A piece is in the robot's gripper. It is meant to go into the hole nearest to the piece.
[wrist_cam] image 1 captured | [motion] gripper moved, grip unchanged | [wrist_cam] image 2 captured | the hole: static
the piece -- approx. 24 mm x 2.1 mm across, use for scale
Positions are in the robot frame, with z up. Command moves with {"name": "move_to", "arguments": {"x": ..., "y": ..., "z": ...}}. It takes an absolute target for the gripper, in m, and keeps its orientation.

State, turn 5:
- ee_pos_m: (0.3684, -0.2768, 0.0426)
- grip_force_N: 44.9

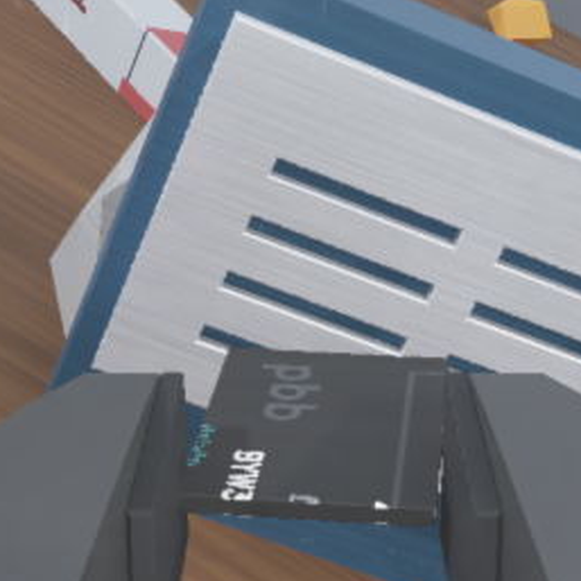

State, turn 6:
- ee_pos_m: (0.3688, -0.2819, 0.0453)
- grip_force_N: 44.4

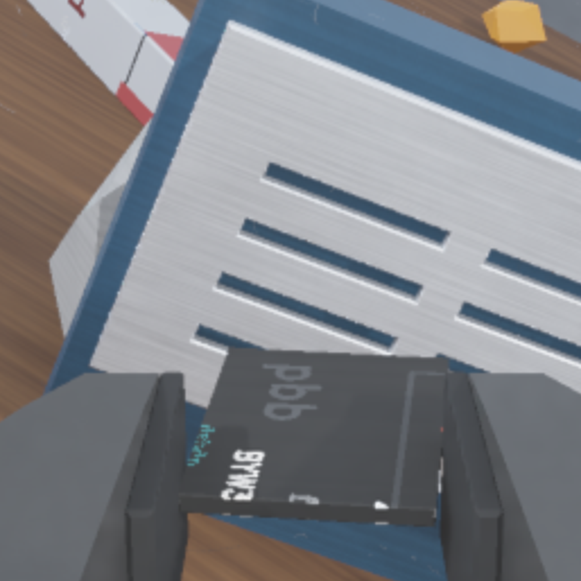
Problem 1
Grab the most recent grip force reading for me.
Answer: 44.4 N
